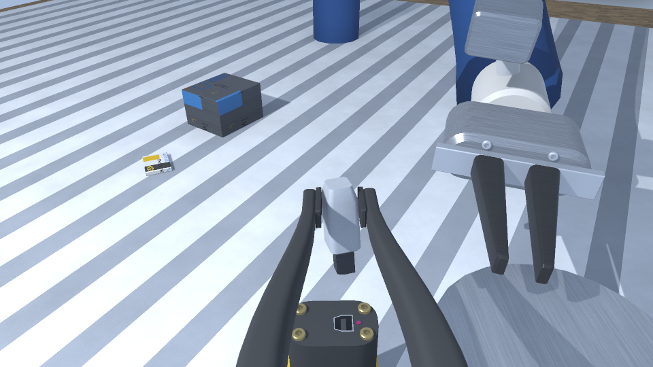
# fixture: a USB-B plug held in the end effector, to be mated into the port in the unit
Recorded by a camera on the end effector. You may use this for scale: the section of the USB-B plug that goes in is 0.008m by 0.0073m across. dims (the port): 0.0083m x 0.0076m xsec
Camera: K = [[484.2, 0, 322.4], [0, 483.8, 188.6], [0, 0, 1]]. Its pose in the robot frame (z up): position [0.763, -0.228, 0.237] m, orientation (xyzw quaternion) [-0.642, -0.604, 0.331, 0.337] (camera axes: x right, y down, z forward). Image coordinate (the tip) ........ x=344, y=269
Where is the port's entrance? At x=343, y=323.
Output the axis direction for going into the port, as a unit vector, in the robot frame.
[0.00, 0.00, -1.00]
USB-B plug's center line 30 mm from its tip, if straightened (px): x=344, y=211
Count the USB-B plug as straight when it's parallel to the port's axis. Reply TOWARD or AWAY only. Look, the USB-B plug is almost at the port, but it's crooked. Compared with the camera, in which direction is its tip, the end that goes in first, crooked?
TOWARD
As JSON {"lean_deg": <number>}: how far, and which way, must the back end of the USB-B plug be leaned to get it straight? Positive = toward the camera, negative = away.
{"lean_deg": 8.4}
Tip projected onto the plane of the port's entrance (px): x=343, y=310
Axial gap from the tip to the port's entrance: 25 mm
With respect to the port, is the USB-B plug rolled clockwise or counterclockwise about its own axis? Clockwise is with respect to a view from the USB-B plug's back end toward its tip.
Counterclockwise
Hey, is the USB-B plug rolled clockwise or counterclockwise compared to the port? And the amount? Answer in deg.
Counterclockwise, 14.1°
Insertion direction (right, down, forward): [0.02, 0.83, 0.55]
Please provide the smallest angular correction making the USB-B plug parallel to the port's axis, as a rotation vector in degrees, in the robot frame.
[-3, 9, 0]
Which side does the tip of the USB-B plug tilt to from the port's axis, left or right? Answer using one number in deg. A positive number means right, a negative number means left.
3.7
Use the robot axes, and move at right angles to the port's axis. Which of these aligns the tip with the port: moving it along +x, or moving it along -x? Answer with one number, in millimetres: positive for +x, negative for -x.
7
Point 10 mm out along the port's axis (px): x=343, y=307
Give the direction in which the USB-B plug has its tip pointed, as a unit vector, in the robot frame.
[0.15, 0.05, -0.99]
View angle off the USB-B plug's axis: 55.4°
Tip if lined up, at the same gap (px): x=343, y=281
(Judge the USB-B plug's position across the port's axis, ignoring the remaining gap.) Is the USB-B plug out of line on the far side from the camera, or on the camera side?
On the far side from the camera, 7 mm.
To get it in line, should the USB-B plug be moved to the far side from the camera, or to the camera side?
To the camera side, 7 mm.
